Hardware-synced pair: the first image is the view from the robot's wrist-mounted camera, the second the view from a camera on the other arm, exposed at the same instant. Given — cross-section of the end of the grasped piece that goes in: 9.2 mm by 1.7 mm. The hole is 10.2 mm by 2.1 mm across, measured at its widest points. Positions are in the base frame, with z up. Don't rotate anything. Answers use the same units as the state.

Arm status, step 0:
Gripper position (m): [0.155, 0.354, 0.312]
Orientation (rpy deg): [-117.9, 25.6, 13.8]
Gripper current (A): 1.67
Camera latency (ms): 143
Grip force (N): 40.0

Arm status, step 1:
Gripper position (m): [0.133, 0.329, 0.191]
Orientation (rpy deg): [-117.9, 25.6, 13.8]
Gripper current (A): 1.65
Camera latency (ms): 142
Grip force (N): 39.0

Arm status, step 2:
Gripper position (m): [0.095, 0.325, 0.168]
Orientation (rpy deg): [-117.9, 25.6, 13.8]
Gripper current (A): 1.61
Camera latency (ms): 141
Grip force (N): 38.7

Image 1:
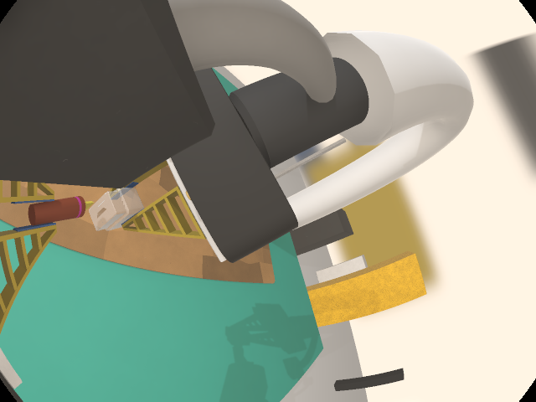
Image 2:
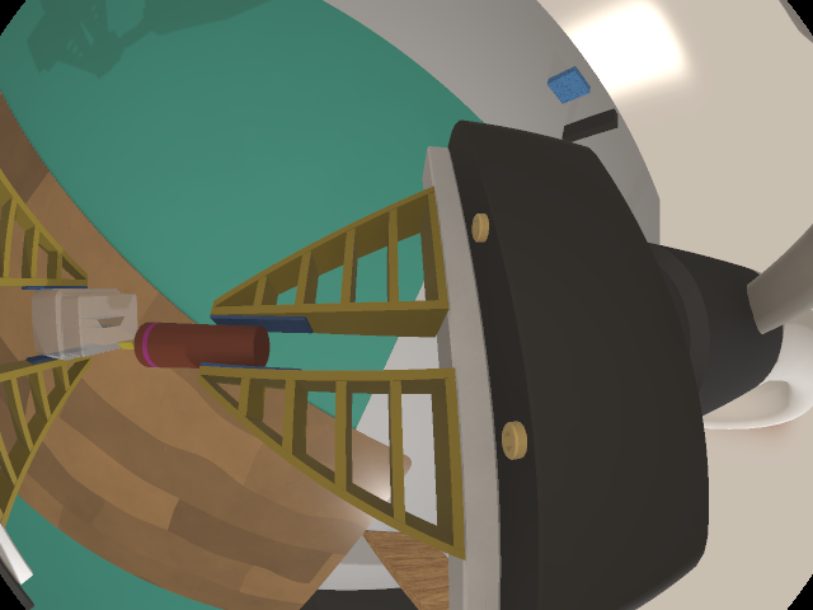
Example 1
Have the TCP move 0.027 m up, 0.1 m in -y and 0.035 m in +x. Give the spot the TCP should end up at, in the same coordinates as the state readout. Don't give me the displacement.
[0.130, 0.225, 0.195]
